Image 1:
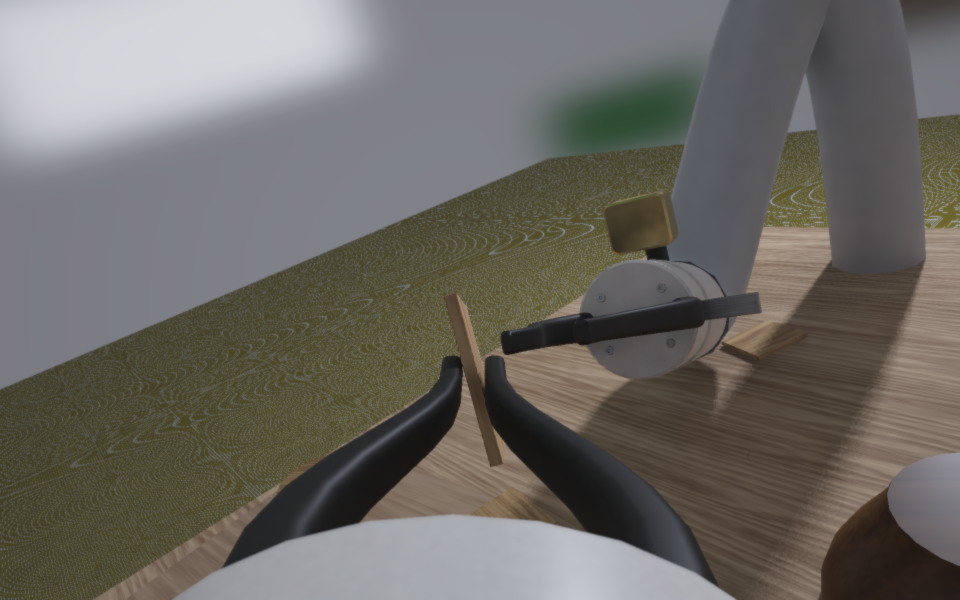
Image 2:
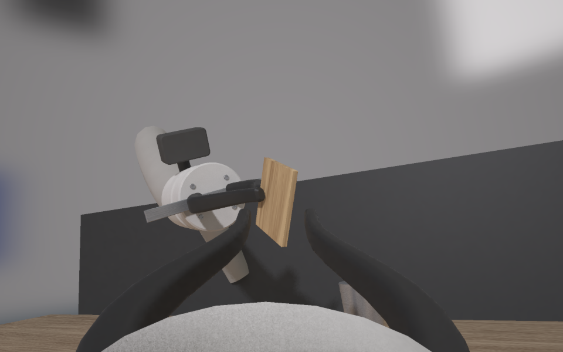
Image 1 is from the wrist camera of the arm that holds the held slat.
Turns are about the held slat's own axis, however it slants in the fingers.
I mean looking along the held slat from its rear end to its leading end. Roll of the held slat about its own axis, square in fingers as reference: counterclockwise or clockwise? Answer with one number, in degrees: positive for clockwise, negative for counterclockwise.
-16

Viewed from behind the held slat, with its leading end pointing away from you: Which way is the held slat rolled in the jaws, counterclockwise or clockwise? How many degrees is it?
Counterclockwise, 16°
